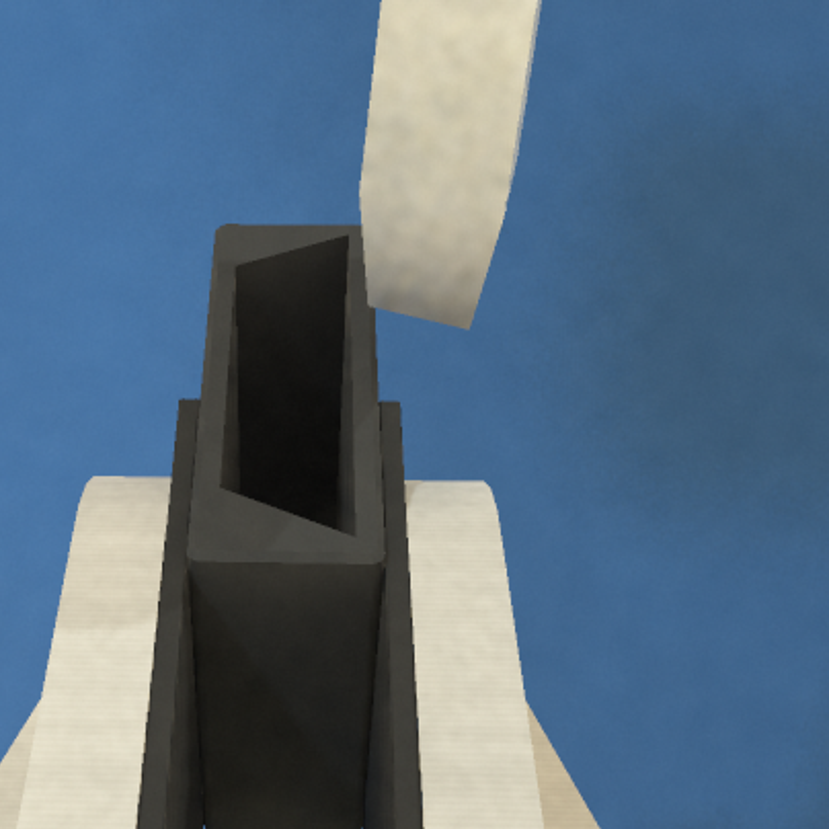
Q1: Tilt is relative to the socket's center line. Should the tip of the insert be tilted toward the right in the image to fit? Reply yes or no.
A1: yes
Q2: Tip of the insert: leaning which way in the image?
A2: Left
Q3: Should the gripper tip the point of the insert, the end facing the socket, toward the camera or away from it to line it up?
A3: Away from it
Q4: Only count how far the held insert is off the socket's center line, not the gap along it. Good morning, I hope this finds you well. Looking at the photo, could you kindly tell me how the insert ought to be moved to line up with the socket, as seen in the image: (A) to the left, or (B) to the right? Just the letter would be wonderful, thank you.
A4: A
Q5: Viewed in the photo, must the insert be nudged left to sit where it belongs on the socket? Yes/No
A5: Yes
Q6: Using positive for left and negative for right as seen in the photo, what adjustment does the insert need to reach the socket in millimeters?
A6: +7 mm
